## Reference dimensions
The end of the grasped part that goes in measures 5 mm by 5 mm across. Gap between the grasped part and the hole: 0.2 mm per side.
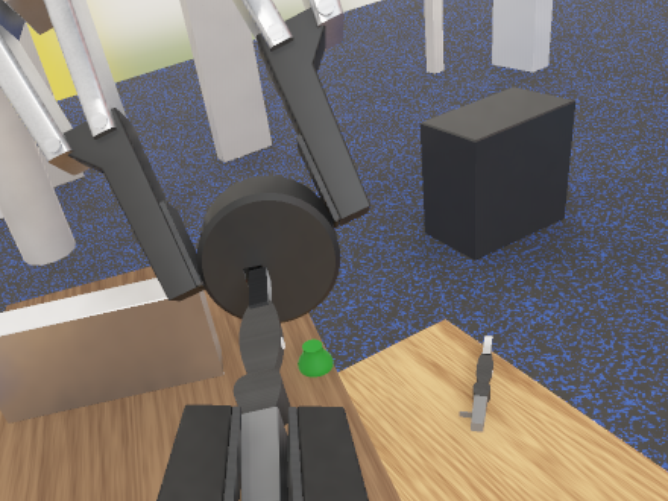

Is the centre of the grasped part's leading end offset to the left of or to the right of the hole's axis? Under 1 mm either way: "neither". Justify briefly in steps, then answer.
Tip at (260, 275), hole at (254, 275)
Gap along the axis ≈ 1.3 mm
Pushed straight in, it lands at (260, 273)
Its miss has a component of 5.3 px right
Scale that way ≈ 3.55 px/mm
Offset = 5.3 / 3.55 = 1.5 mm
=> Right
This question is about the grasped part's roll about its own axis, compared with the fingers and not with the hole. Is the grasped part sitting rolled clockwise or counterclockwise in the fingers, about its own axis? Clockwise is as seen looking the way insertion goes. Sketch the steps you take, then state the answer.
Across its tip, its midline runs from (251, 278) to (268, 273)
Square in the fingers, that would run from (251, 275) to (269, 275)
So it's rolled about 16° counterclockwise
=> Counterclockwise
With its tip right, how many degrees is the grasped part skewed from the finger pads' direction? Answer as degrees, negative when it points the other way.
-2
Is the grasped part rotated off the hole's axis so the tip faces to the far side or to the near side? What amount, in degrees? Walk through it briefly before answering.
If it were straight, the grasped part would be seen about 26° from end-on
It's seen about 29° from end-on
Its tail end leans 29 - 26 = 3° to the far side, so its tip points to the near side
=> Near side, 3°
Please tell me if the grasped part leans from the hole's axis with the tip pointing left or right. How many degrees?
Left, 1°
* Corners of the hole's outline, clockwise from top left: (243, 269), (261, 265), (266, 281), (247, 285)
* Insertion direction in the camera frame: [-0.01, -0.49, 0.87]
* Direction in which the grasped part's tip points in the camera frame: [-0.02, -0.55, 0.84]
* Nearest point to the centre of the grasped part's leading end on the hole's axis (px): (254, 277)
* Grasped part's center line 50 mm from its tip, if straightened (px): (259, 379)
